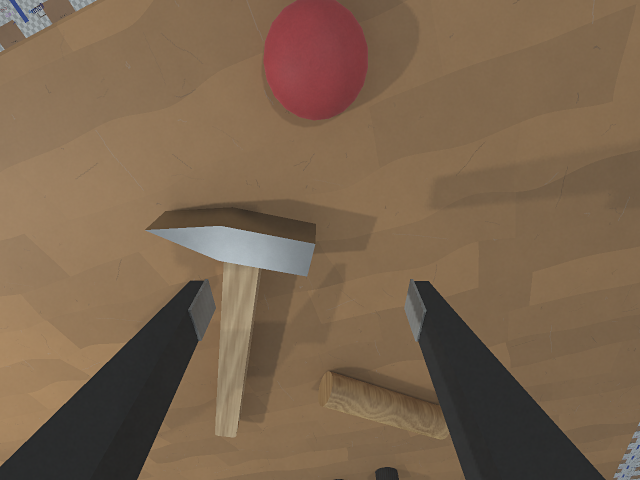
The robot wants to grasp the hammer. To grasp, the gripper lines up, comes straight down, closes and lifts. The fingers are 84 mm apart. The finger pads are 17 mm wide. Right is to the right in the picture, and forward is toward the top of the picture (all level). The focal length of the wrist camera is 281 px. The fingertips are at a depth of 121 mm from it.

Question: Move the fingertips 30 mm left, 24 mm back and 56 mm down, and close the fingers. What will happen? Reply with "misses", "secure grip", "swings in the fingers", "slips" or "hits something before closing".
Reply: secure grip

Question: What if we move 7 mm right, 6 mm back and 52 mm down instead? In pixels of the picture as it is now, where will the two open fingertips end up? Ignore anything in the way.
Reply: [254, 241] and [394, 240]

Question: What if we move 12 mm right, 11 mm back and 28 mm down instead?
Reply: [255, 273] and [411, 273]
